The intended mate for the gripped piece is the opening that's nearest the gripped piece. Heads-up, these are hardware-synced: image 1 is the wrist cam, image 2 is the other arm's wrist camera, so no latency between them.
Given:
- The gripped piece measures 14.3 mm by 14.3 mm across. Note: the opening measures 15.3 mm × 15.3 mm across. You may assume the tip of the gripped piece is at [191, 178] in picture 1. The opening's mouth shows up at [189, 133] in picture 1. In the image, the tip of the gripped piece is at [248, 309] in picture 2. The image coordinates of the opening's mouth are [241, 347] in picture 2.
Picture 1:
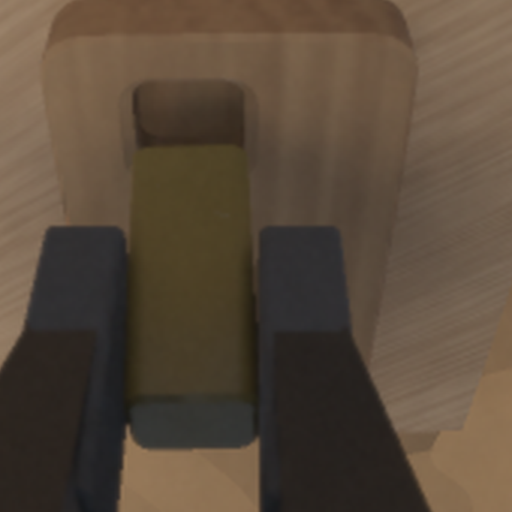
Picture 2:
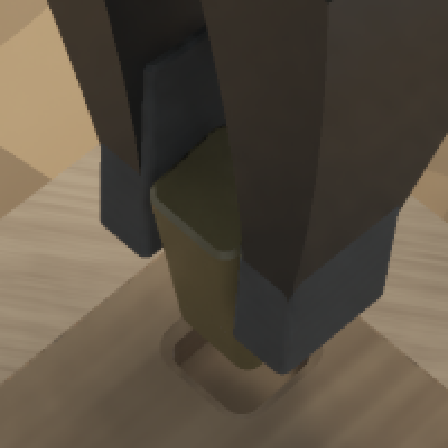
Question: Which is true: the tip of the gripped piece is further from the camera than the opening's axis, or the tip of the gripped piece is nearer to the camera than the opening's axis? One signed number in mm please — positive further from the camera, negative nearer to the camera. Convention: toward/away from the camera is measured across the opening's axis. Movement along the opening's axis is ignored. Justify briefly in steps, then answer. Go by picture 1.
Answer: Picture 1: leading end at [191, 178], opening at [189, 133]
Picture 2: leading end at [248, 309], opening at [241, 347]
Let g be the gap along the axis, d the offset away from picture 1's camera, and s the offset to the right in picture 1
s ≈ 0.5 mm
In picture 1 it looks 5.7 mm out along the axis: 0.64 g + 0.77 d = 5.7
In picture 2 it looks 5.0 mm out along the axis: 0.52 g - 0.57 d - 0.63 s = 5.0
Solving: g = 9.6 mm, d = -0.6 mm
Answer: -0.6
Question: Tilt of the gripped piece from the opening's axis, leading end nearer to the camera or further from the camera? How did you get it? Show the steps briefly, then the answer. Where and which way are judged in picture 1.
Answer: Leading end at [191, 178]
30 mm back along its center line: [193, 393]
If it were straight, that would be at [184, 370]
The difference has a component of 25.1 px further from the camera
At about 5.28 px/mm, that's 25.1 / 5.28 = 4.8 mm
Its tail end leans asin(4.8 / 30) = 9° that way, so its leading end points nearer to the camera
Answer: Nearer
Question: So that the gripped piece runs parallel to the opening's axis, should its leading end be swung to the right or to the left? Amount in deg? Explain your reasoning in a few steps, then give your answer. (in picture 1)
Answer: Leading end at [191, 178]
30 mm back along its center line: [193, 393]
If it were straight, that would be at [184, 370]
The difference has a component of 9.8 px to the right
At about 9.28 px/mm, that's 9.8 / 9.28 = 1.1 mm
Its tail end leans asin(1.1 / 30) = 2° that way, so its leading end points to the left
Answer: Right, 2°
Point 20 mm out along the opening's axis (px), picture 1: [184, 239]
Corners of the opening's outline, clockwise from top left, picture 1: [129, 89], [245, 87], [245, 174], [137, 175]
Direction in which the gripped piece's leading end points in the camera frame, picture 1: [-0.04, -0.81, 0.59]
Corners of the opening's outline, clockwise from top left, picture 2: [163, 346], [241, 281], [319, 347], [241, 416]
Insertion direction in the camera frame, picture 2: [-0.01, 0.58, 0.81]
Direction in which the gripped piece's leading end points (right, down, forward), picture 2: [0.08, 0.47, 0.88]
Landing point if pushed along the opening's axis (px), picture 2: [247, 347]
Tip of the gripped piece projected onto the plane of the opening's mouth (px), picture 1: [193, 129]
